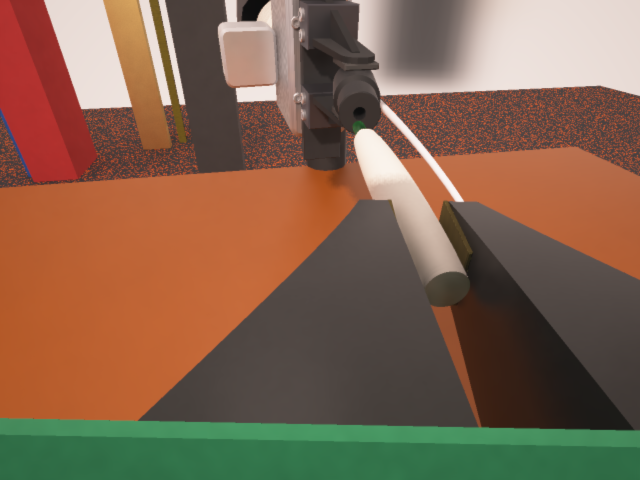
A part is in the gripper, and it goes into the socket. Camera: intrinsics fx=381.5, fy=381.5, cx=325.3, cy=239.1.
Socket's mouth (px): (359, 113)
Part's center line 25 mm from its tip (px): (375, 158)
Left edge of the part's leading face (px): (352, 128)
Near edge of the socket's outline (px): (358, 107)
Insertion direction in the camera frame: [0.01, -0.58, 0.81]
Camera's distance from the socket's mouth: 13.1 cm
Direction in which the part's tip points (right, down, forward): [-0.10, -0.56, 0.82]
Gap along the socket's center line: 10.9 mm
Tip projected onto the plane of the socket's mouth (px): (356, 115)
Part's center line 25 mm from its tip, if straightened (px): (364, 161)
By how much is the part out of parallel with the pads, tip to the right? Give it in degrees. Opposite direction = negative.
-6
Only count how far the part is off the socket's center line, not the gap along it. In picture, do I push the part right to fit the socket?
Yes
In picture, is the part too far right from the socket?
No
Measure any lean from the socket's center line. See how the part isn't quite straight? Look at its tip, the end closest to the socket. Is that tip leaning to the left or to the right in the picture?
Left
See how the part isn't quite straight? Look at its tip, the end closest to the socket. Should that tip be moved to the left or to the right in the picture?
Right
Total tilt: 7°
